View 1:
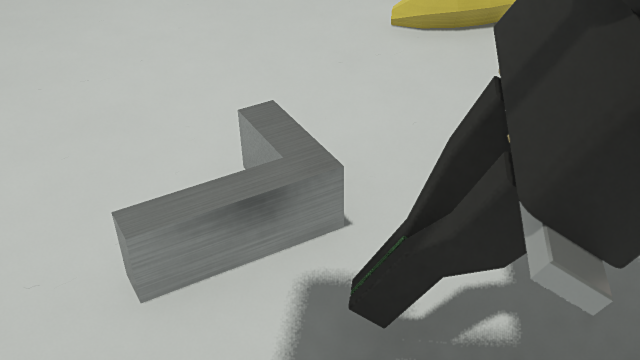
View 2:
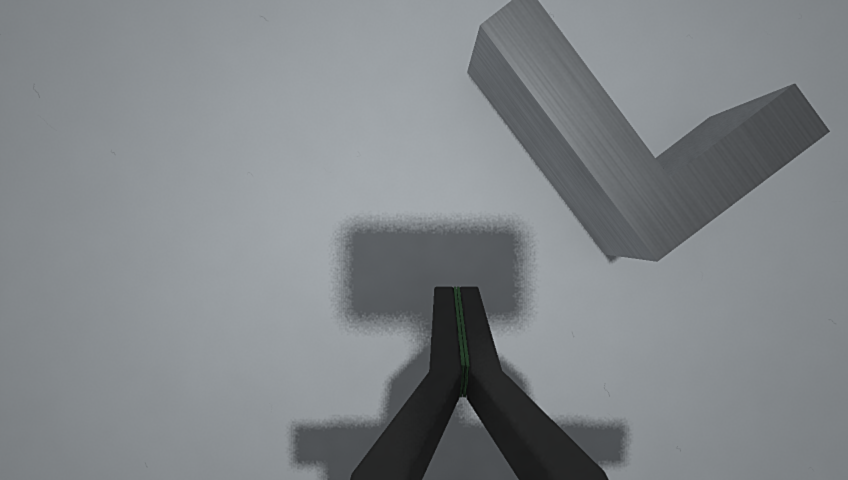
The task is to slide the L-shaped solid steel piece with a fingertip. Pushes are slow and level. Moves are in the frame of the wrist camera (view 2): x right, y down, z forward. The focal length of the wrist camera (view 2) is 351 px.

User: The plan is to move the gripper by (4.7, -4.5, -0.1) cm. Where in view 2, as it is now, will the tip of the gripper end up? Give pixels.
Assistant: (604, 160)

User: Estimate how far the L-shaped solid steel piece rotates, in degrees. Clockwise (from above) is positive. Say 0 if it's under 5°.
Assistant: 0

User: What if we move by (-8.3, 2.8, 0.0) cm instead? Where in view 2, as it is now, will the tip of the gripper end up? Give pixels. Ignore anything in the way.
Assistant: (195, 388)

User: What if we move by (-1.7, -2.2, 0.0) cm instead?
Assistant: (401, 232)

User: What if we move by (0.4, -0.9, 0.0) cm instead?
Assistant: (467, 274)

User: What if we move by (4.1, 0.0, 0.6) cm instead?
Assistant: (575, 299)
